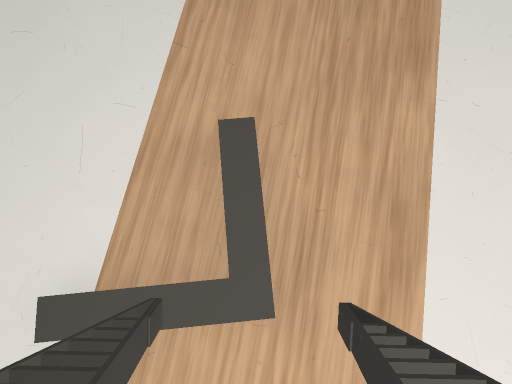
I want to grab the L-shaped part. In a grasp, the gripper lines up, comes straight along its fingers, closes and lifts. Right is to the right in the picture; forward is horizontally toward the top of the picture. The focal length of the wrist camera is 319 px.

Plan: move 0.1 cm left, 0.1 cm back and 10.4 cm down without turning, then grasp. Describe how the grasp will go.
A finger hits the L-shaped part on the way in.

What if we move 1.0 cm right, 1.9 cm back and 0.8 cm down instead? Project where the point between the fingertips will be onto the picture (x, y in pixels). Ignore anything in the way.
[277, 365]

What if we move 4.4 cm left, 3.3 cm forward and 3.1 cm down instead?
[159, 233]
